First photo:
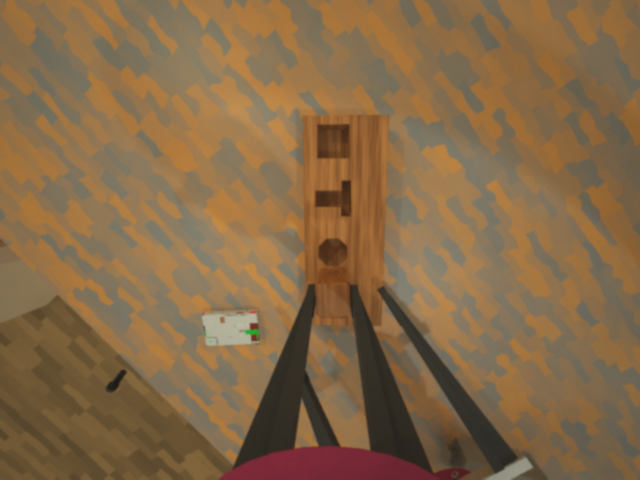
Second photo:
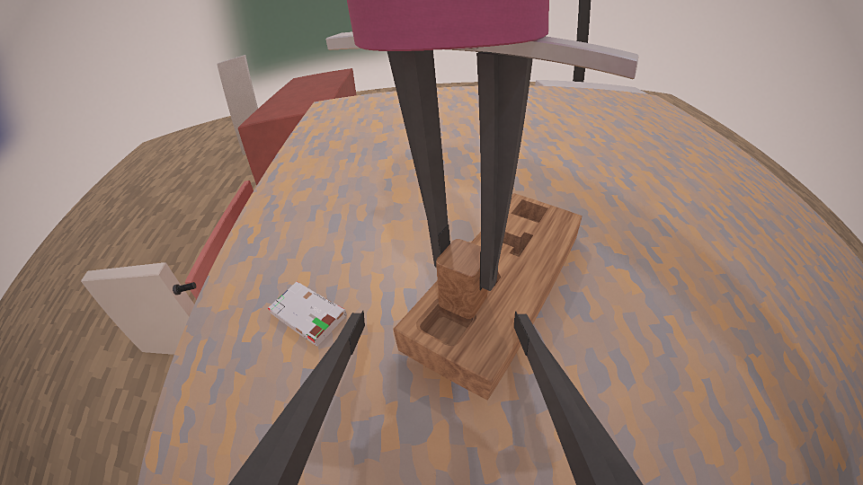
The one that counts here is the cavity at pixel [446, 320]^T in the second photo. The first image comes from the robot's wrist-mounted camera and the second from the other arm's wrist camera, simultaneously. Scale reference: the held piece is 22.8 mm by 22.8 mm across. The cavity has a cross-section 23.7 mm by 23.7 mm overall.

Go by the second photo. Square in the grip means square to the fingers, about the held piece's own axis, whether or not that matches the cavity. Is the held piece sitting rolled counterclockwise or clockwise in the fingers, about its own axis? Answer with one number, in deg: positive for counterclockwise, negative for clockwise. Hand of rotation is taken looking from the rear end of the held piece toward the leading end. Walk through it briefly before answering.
Across its leading end, its midline runs from [446, 292] to [480, 307]
Square in the fingers, that would run from [447, 292] to [480, 307]
So it's rolled about 2° counterclockwise
=> 2
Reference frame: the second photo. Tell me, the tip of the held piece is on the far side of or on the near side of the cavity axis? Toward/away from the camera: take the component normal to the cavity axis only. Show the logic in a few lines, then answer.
The second photo: leading end at [463, 300], cavity at [446, 320]
The first photo: leading end at [333, 281], cavity at [332, 302]
Let g be the gap along the axis, d the offset away from the second photo's camera, and s the offset to the right in the second photo
s ≈ 9.6 mm
In the second photo it looks 11.8 mm out along the axis: 0.59 g + 0.8 d - 0.03 s = 11.8
In the first photo it looks -16.0 mm out along the axis: 0.42 g - 0.77 d - 0.48 s = -16.0
Solving: g = 0.2 mm, d = 14.9 mm
=> Far side
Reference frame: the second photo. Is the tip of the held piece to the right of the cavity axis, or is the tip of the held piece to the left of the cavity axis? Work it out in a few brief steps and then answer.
Leading end at [463, 300], cavity at [446, 320]
Gap along the axis ≈ 0.2 mm
Pushed straight in, it lands at [463, 300]
Its miss has a component of 16.7 px right
Scale that way ≈ 1.74 px/mm
Offset = 16.7 / 1.74 = 9.6 mm
=> Right
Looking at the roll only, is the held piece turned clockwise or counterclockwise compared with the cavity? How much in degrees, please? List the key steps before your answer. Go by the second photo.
Across its leading end, its midline runs from [446, 292] to [480, 307]
Matched to the cavity, that would run from [447, 292] to [480, 307]
So it's rolled about 2° counterclockwise
=> Counterclockwise, 2 degrees
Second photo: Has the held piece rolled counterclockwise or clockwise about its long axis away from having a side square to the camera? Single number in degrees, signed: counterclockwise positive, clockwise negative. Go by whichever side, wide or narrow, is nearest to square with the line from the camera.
-28
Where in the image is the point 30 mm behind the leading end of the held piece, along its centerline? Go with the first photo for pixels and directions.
[332, 297]
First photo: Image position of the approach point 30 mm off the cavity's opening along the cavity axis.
[332, 321]
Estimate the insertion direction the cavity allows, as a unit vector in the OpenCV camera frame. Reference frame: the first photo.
[0.02, -0.15, 0.99]
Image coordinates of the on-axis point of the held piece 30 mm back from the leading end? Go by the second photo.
[464, 263]
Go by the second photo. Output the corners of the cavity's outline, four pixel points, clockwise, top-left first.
[440, 298], [475, 315], [453, 345], [416, 325]
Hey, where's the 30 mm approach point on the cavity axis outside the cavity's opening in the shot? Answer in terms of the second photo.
[445, 284]
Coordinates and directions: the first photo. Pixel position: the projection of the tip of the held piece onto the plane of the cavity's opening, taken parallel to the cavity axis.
[333, 281]
